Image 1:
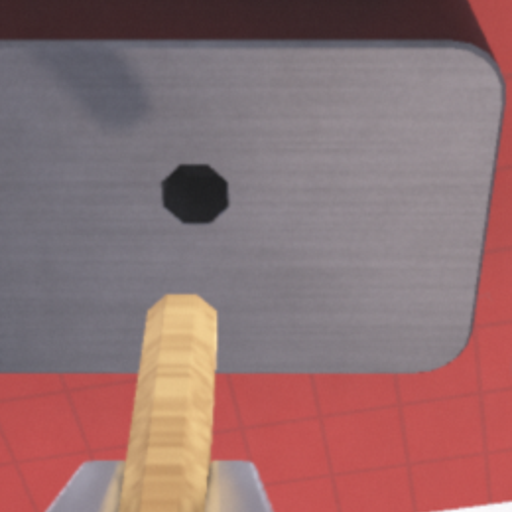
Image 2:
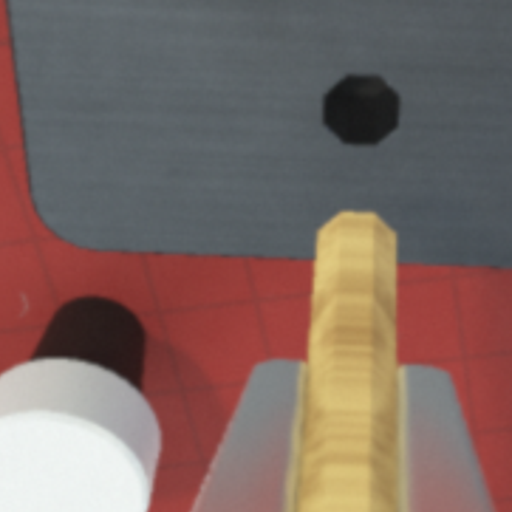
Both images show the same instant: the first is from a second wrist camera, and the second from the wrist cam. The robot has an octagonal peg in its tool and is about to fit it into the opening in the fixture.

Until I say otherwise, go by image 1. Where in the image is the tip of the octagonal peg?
(182, 321)

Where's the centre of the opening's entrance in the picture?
(195, 195)

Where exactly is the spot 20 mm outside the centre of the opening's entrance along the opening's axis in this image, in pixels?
(189, 256)

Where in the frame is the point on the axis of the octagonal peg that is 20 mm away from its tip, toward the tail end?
(173, 411)

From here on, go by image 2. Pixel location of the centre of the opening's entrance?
(362, 111)

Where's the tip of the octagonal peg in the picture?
(356, 245)

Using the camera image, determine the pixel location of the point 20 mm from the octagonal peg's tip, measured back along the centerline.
(353, 337)

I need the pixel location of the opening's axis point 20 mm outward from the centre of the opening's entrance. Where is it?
(359, 177)

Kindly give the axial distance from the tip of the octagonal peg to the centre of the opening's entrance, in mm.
37.4

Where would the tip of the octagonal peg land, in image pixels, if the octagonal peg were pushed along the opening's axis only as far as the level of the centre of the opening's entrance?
(362, 111)

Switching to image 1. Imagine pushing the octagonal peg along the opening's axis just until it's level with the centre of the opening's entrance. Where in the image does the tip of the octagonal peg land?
(195, 194)
